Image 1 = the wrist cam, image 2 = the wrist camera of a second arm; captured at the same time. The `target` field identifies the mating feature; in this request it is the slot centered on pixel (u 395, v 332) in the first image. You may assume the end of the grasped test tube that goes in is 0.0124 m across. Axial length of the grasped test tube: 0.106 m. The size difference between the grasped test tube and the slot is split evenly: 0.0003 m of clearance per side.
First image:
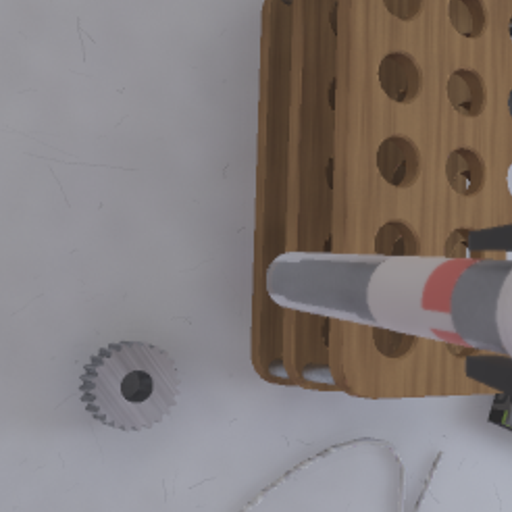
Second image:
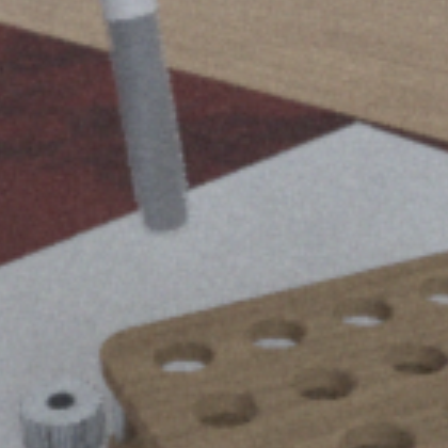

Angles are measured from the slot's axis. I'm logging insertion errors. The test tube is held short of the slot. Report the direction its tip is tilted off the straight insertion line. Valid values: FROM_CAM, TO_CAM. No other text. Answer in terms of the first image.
FROM_CAM

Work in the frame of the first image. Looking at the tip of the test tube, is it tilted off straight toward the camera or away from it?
Away

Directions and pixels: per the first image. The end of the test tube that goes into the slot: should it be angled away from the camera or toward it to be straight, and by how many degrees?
Toward the camera, 7°

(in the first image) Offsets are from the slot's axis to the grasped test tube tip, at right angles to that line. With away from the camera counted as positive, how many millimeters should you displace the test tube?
35.6 mm

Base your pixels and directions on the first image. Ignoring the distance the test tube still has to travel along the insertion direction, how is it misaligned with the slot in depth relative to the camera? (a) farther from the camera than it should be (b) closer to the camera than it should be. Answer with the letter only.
b

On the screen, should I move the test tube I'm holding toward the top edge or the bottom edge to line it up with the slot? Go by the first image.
bottom

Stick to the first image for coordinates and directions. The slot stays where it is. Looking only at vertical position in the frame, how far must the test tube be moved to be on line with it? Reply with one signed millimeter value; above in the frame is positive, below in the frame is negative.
-12.7 mm

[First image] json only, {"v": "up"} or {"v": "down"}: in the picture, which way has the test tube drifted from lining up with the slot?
{"v": "up"}

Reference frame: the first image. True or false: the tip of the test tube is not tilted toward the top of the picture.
False
